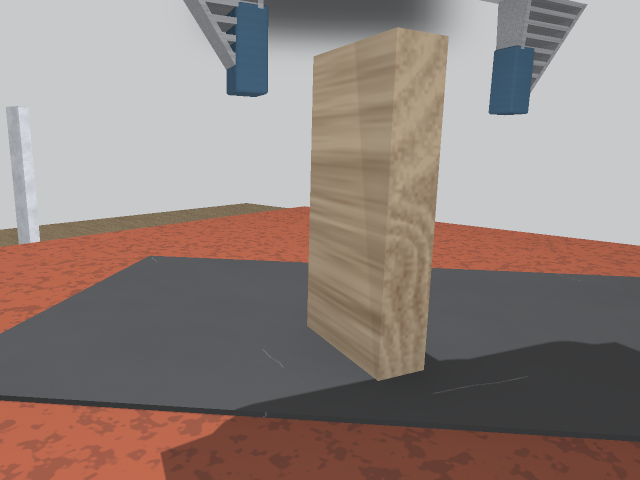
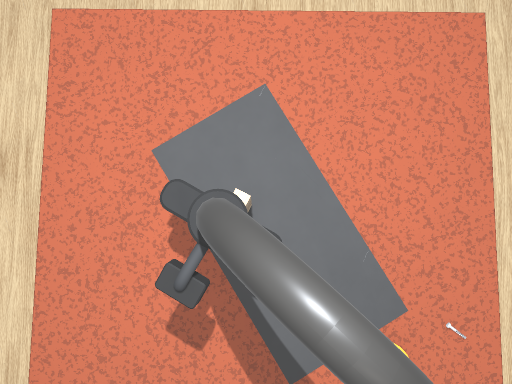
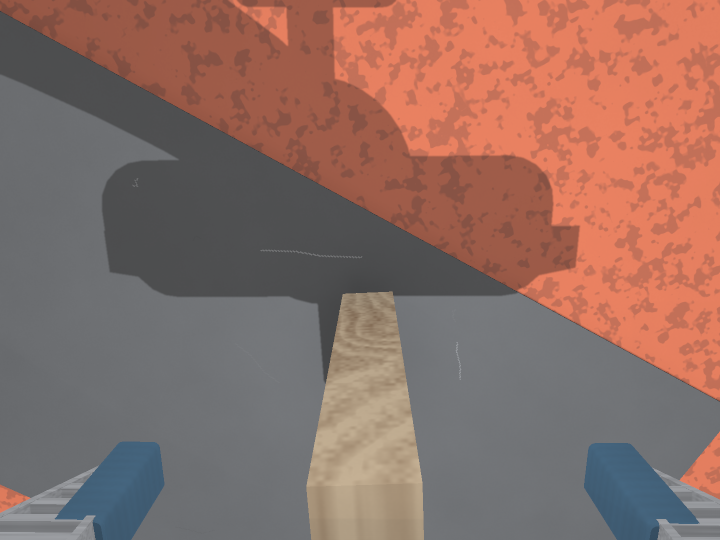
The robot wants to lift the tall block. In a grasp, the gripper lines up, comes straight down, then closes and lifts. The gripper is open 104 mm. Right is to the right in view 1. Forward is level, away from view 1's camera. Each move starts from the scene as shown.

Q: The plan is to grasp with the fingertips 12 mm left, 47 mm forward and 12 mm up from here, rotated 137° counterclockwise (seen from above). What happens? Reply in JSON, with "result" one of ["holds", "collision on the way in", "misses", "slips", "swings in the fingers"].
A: {"result": "slips"}

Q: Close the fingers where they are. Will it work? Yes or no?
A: Yes

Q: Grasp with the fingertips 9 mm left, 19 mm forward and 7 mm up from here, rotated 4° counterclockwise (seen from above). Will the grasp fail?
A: No

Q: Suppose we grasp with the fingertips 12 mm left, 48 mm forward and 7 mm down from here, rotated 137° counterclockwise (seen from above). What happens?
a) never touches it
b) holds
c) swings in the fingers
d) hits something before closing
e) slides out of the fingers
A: e

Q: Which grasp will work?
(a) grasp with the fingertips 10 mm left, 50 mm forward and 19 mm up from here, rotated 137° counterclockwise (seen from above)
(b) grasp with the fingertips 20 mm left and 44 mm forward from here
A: (b)

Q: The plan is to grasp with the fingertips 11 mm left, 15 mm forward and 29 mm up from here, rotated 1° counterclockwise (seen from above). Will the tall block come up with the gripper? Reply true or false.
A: false

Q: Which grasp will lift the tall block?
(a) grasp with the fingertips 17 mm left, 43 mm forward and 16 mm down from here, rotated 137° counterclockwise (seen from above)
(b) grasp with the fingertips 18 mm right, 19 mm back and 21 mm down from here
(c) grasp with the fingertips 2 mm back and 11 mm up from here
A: (c)
